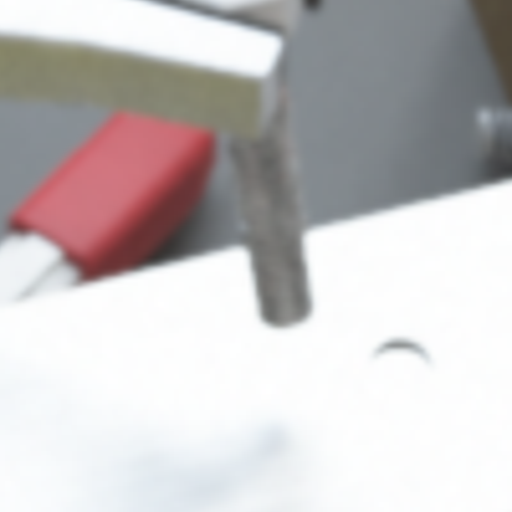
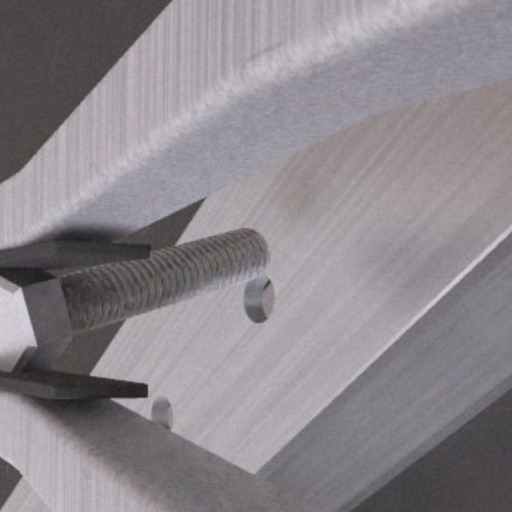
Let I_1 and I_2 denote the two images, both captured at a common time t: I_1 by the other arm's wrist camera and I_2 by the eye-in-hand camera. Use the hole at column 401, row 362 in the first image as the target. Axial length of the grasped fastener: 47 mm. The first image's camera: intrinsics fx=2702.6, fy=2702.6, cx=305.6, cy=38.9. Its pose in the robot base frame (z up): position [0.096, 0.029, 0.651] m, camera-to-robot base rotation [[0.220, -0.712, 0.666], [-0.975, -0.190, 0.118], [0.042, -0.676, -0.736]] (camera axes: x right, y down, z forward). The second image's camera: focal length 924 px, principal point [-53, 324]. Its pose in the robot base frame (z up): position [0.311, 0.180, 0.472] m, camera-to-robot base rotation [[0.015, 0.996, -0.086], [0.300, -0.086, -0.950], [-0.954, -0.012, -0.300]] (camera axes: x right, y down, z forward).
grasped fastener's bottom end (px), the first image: [286, 314]
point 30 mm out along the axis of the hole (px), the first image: [419, 211]
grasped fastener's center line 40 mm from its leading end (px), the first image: [243, 28]
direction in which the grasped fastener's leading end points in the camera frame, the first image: [0.12, 0.86, 0.49]
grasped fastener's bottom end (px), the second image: [249, 253]
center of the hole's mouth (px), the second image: [258, 298]
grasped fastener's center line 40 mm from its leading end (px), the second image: [41, 312]
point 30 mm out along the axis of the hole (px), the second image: [95, 294]
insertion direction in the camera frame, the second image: [0.95, 0.01, 0.30]
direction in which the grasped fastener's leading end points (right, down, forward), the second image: [0.83, -0.23, 0.51]
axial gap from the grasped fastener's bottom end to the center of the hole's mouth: 11.6 mm
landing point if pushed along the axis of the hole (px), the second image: [314, 255]
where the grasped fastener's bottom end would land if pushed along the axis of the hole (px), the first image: [283, 370]
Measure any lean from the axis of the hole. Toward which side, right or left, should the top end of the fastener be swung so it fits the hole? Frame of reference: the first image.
right
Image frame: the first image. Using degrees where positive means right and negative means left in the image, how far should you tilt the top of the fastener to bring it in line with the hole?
11°
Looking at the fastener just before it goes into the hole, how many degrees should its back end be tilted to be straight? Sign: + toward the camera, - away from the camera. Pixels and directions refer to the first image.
+17°
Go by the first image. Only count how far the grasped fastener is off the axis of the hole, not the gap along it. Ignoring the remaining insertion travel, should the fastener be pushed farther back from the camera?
Yes.
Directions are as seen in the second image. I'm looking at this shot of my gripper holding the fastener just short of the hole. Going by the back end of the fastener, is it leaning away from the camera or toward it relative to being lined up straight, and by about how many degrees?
Toward the camera, 15°
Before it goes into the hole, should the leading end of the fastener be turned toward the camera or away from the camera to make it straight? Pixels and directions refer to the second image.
toward
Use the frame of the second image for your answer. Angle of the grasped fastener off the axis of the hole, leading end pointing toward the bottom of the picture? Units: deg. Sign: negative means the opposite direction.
-13
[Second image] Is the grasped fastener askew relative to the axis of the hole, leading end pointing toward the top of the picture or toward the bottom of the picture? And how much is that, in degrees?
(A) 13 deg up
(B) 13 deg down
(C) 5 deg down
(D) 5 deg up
A
